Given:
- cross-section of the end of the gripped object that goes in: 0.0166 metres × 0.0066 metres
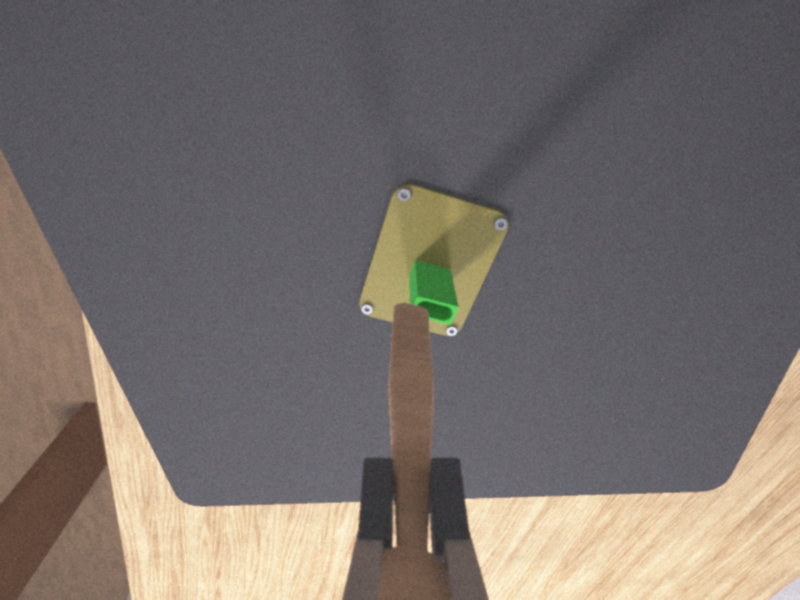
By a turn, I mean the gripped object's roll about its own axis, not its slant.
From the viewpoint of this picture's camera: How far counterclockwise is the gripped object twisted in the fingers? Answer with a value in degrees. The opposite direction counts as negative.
-13
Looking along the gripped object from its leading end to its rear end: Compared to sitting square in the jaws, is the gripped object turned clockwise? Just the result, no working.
No
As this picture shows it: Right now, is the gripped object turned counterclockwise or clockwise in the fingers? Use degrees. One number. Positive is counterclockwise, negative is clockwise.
-13
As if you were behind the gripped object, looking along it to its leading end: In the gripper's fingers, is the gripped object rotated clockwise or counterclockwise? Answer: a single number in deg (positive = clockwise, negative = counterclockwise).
13
